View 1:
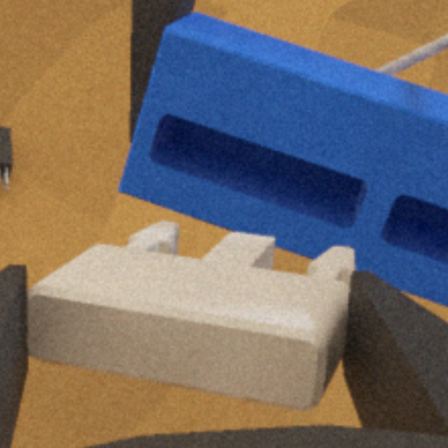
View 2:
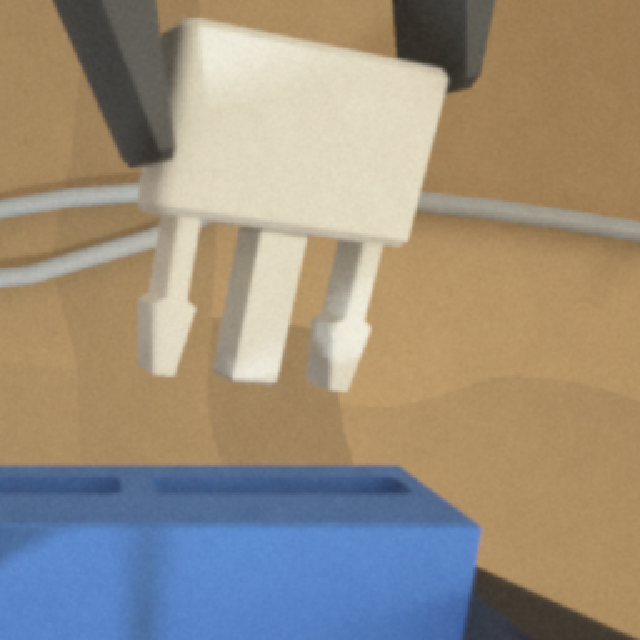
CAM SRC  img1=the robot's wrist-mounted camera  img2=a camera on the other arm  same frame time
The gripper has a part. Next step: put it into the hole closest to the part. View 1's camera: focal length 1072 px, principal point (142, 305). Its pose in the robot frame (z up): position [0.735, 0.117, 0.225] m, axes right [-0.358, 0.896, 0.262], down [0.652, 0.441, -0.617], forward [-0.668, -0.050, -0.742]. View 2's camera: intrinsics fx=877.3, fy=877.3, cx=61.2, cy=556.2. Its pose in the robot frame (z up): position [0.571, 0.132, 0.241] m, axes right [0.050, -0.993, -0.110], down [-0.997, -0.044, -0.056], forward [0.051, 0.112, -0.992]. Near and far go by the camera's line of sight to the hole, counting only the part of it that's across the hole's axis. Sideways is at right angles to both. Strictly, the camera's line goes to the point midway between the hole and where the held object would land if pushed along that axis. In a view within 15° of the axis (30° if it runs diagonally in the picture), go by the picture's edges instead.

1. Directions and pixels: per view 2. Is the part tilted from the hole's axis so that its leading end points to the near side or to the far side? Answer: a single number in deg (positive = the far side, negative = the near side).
-2
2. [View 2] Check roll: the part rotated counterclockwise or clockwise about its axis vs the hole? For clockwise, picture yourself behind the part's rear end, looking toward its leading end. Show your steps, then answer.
Across its leading end, its midline runs from (144, 369) to (336, 386)
Matched to the hole, that would run from (138, 365) to (346, 391)
So it's rolled about 14° counterclockwise
Answer: Counterclockwise
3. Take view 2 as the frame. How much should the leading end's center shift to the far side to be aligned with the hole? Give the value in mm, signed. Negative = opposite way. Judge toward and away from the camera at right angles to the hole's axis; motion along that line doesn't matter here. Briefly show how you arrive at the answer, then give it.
View 2: leading end at (243, 378), hole at (278, 484)
View 1: leading end at (252, 256), hole at (256, 171)
Let g be the gap along the axis, d the offset away from view 2's camera, and s the offset to the right in view 2
s ≈ -6.5 mm
In view 2 it looks 15.9 mm out along the axis: 0.96 g + 0.28 d + 0.01 s = 15.9
In view 1 it looks 12.6 mm out along the axis: 0.25 g + 0.97 d - 0.07 s = 12.6
Solving: g = 14.0 mm, d = 8.9 mm
Answer: -8.9
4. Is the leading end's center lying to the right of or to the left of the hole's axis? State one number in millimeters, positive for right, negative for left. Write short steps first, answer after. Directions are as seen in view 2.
Leading end at (243, 378), hole at (278, 484)
Gap along the axis ≈ 14.0 mm
Pushed straight in, it lands at (236, 466)
Its miss has a component of 43.2 px left
Scale that way ≈ 6.62 px/mm
Offset = 43.2 / 6.62 = 6.5 mm
Answer: -6.5
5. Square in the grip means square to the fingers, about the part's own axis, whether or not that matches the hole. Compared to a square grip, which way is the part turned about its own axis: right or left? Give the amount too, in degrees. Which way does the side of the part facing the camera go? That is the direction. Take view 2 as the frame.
2 degrees left
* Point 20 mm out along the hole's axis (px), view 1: (241, 200)
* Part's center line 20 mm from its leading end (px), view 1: (218, 292)
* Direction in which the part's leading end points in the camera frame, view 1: [0.34, -0.30, 0.89]
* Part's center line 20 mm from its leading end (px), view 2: (270, 241)
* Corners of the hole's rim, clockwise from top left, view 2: (149, 476), (393, 476), (415, 493), (155, 493)
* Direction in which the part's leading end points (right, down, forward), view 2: [-0.13, 0.93, 0.35]
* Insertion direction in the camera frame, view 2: [0.00, 0.93, 0.36]
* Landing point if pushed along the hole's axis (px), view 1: (262, 232)
